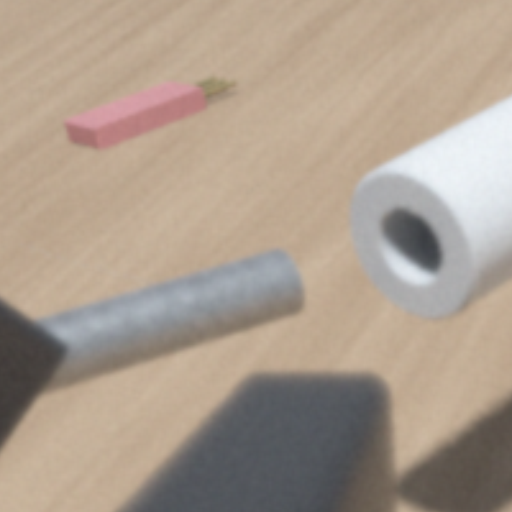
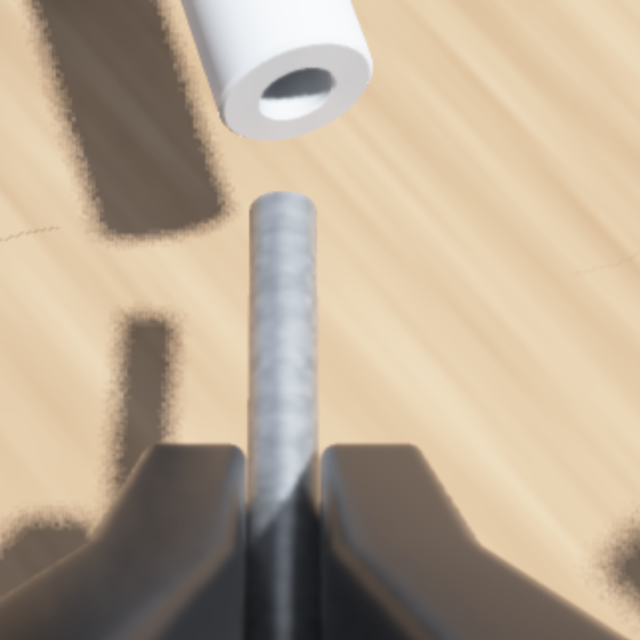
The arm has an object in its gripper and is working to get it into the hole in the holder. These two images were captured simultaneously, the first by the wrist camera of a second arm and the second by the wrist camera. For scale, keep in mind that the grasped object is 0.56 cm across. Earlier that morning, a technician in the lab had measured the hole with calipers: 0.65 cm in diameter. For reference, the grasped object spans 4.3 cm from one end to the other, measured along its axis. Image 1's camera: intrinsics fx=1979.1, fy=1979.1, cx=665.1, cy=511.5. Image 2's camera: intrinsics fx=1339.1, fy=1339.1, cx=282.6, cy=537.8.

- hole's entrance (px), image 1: [410, 246]
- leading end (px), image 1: [286, 281]
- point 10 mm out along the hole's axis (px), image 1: [332, 292]
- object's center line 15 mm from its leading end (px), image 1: [118, 333]
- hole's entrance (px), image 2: [297, 94]
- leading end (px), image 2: [283, 210]
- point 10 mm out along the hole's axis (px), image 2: [332, 194]
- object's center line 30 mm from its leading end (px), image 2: [283, 553]
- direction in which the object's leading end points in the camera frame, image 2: [0.00, -0.94, 0.33]
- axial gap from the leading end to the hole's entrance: 10.5 mm
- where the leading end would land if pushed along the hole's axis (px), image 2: [246, 104]
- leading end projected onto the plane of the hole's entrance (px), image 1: [368, 234]
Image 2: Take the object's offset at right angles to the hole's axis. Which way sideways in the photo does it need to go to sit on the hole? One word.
right
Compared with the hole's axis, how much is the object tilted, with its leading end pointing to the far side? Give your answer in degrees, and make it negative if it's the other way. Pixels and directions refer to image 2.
7.2
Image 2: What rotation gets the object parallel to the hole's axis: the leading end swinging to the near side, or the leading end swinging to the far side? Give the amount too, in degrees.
near side, 7.2°
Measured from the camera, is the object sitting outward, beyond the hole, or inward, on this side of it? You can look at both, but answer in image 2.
Inward
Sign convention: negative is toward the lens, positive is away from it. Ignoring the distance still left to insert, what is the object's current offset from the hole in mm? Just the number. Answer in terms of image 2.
-1.3
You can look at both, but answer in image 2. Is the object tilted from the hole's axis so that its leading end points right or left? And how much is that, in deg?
right, 16.0°
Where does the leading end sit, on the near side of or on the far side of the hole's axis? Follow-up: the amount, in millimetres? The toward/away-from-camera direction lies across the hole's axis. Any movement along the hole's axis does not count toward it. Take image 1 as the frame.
far side, 3.7 mm
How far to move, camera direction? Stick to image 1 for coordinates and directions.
3.7 mm toward the camera.
